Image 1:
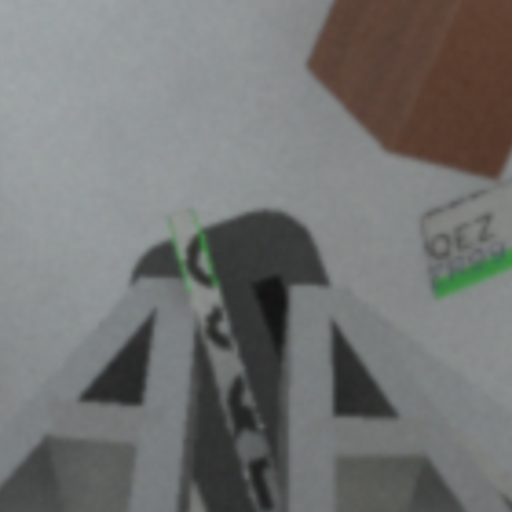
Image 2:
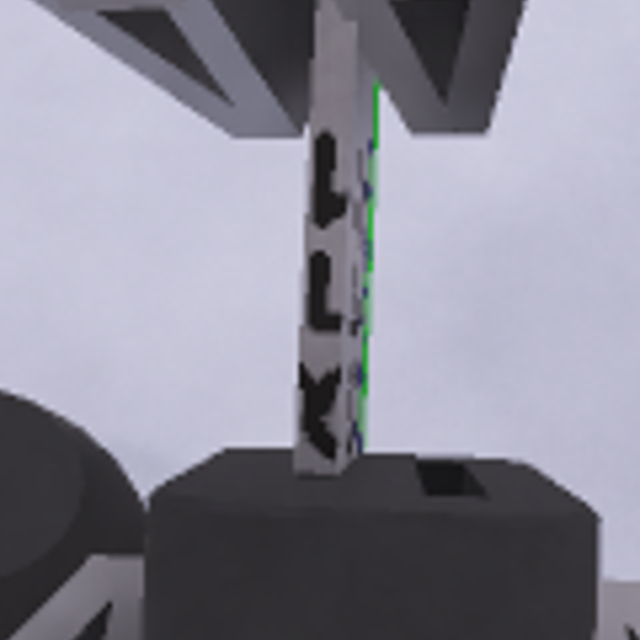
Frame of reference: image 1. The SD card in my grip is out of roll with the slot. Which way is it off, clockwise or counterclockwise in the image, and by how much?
Clockwise, by 2.7°.
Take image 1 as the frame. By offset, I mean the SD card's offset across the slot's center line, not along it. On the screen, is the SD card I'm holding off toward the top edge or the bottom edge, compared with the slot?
top
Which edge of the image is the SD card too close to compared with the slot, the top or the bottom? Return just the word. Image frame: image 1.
top
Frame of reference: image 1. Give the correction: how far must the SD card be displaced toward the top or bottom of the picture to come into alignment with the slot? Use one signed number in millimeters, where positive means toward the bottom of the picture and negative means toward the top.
+3.1 mm
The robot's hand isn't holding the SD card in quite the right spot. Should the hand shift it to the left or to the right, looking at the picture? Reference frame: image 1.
It should shift it to the right.
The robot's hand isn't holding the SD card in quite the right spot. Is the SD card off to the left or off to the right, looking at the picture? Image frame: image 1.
It's off to the left.
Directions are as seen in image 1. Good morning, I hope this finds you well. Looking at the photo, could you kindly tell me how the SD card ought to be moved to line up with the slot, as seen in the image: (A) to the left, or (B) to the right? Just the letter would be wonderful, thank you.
B
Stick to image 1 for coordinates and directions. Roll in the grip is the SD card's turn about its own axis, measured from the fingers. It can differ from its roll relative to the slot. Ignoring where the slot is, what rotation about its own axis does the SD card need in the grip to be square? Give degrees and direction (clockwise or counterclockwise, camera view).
19.8° clockwise
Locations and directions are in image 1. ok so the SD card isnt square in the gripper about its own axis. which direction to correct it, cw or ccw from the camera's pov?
cw
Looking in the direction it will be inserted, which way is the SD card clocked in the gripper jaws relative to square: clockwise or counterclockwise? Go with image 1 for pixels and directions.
Counterclockwise
